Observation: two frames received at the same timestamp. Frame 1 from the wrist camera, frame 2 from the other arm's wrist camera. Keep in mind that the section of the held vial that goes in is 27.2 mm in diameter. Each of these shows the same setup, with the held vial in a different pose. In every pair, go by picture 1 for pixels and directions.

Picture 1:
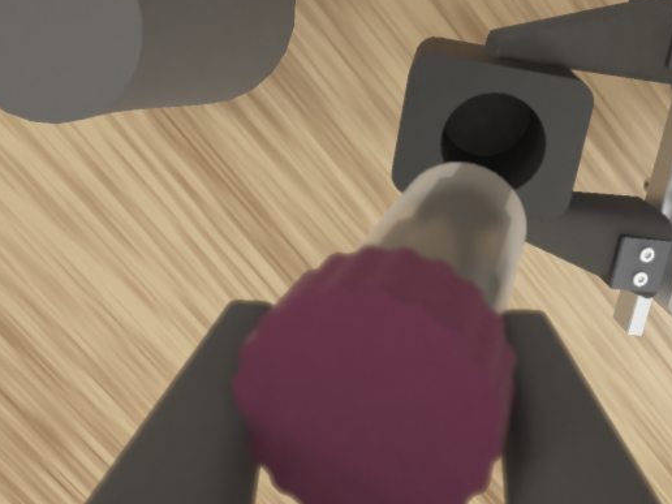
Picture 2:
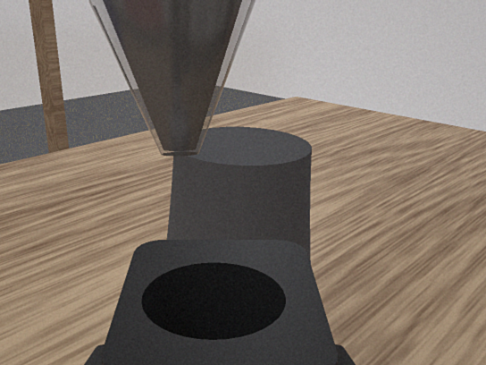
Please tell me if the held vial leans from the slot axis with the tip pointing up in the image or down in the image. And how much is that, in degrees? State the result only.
Down, 0.5°
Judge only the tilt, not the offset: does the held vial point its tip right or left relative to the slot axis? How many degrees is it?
Right, 10.3°
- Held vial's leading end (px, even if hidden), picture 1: (477, 193)
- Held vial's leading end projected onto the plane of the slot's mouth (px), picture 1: (473, 163)
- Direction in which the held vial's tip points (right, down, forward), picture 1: [0.23, -0.27, 0.93]

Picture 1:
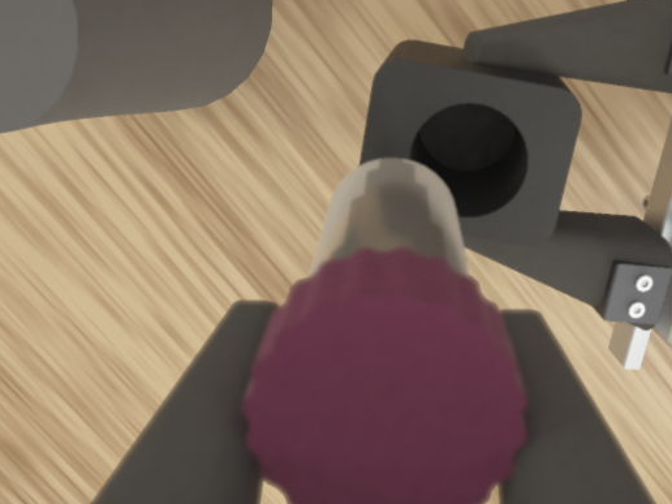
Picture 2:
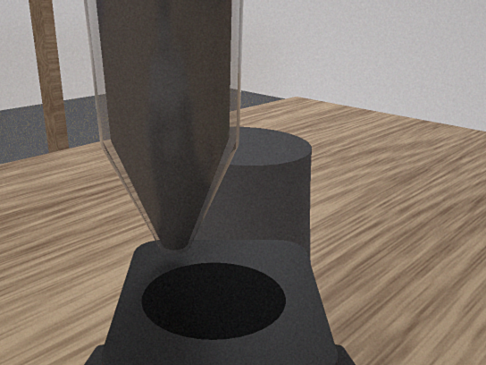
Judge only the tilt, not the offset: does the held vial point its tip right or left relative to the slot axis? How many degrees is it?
Left, 4.3°
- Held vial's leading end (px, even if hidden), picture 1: (393, 186)
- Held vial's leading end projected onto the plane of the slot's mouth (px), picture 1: (394, 183)
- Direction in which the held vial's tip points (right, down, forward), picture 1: [-0.01, -0.29, 0.96]

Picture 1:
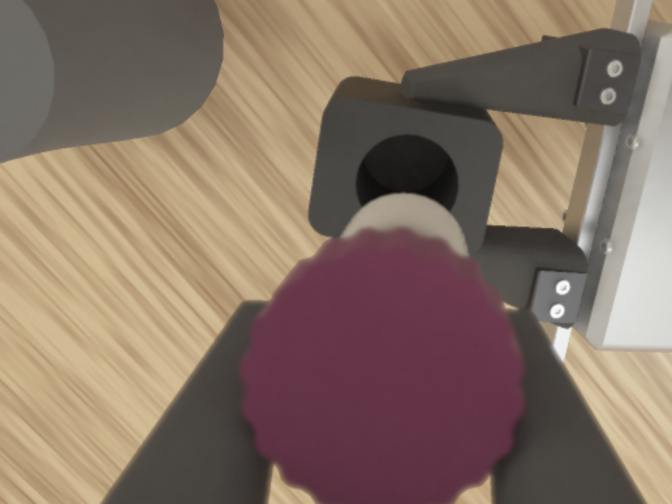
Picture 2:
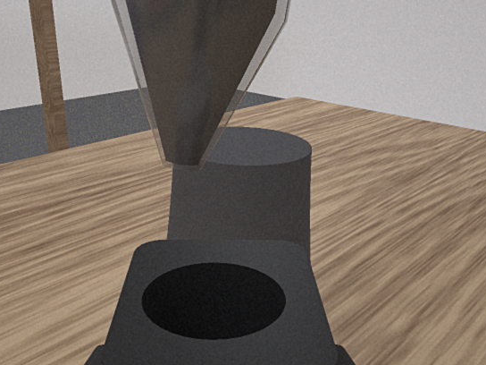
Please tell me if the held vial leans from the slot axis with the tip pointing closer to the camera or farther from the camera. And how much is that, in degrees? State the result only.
Farther, 8.5°
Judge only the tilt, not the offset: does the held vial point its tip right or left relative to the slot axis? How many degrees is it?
Right, 2.0°
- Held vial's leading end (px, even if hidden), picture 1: (407, 235)
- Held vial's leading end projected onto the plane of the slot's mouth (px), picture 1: (406, 203)
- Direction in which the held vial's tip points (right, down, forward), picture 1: [0.03, -0.12, 0.99]

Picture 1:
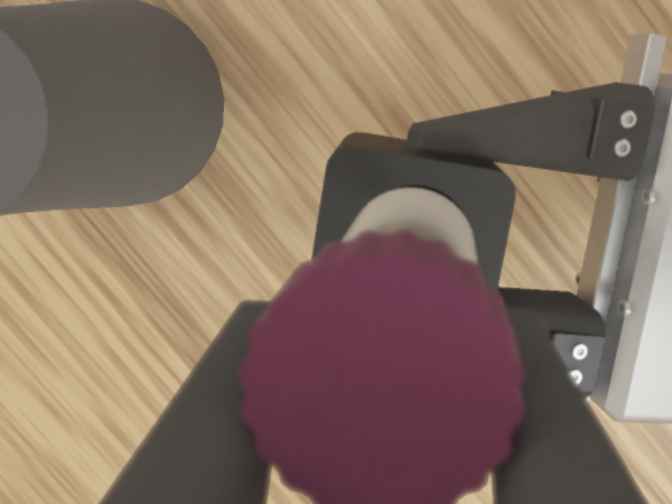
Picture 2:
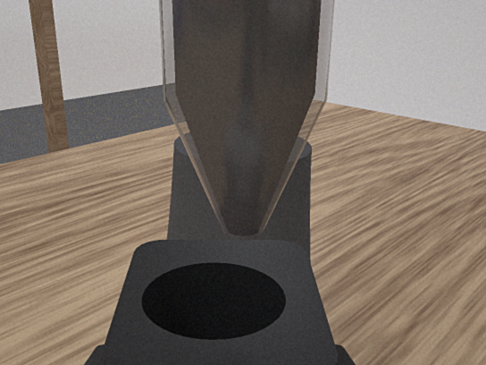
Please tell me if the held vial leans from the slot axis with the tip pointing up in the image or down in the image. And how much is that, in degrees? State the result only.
Down, 0.2°
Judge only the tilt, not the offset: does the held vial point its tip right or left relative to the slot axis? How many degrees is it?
Right, 3.9°
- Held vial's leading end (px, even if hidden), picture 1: (416, 228)
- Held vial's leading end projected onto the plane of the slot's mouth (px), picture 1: (414, 217)
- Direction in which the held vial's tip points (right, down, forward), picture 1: [0.06, -0.15, 0.99]
